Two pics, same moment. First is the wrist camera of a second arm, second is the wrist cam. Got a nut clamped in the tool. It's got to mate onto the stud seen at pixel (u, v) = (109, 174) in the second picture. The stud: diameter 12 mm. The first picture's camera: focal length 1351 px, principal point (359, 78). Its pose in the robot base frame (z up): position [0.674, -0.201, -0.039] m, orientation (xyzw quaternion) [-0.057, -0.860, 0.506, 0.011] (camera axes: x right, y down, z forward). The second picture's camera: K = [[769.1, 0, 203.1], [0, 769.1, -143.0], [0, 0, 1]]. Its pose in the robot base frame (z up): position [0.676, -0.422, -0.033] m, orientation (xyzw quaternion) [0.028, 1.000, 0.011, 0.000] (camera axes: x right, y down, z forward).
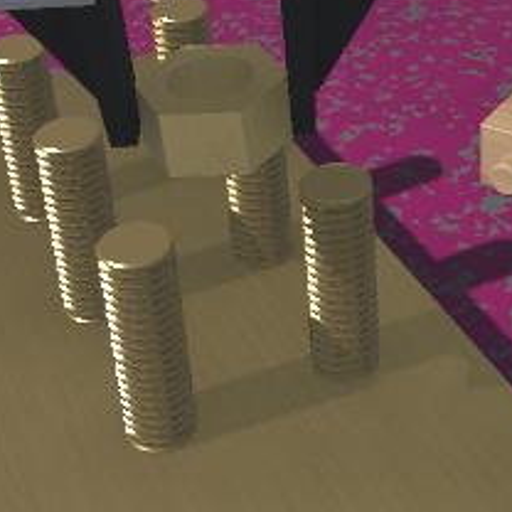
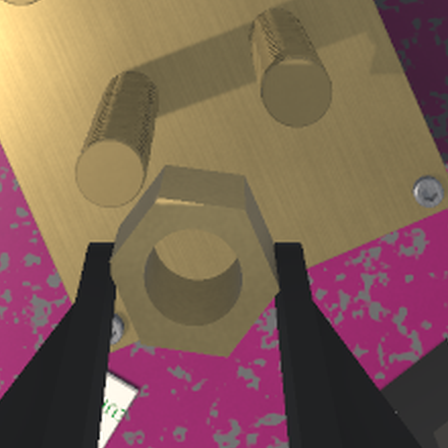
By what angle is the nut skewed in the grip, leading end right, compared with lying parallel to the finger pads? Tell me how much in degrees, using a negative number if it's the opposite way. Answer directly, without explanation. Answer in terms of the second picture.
3
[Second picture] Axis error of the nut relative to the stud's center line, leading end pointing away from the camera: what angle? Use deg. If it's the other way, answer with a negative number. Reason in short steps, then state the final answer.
If it were straight, the nut would be seen about 27° from end-on
It's seen about 28° from end-on
Its tail end leans 28 - 27 = 1° away from the camera, so its leading end points towards the camera
Final answer: -1
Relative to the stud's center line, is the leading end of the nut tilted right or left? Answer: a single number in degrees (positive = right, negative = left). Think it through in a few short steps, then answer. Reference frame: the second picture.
Leading end at (197, 235)
10 mm back along its center line: (193, 276)
If it were straight, that would be at (196, 276)
The difference has a component of 3.6 px left
At about 7.84 px/mm, that's 3.6 / 7.84 = 0.5 mm
Its tail end leans asin(0.5 / 10) = 3° that way, so its leading end points right
Final answer: 3
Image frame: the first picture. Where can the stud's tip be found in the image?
(134, 242)
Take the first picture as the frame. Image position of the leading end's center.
(220, 139)
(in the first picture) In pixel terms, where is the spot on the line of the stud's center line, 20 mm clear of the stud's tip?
(117, 128)
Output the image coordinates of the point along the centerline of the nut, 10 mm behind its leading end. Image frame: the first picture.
(210, 78)
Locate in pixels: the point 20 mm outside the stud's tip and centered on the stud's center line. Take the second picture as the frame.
(92, 237)
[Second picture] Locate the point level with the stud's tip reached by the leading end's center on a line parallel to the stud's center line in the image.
(198, 180)
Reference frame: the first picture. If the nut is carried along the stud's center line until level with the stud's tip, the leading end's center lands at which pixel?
(230, 240)
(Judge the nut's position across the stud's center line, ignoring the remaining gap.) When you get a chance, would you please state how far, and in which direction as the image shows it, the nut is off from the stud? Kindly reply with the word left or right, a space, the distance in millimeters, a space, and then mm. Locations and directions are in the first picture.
right 14.2 mm
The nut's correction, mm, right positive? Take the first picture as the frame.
-14.2 mm
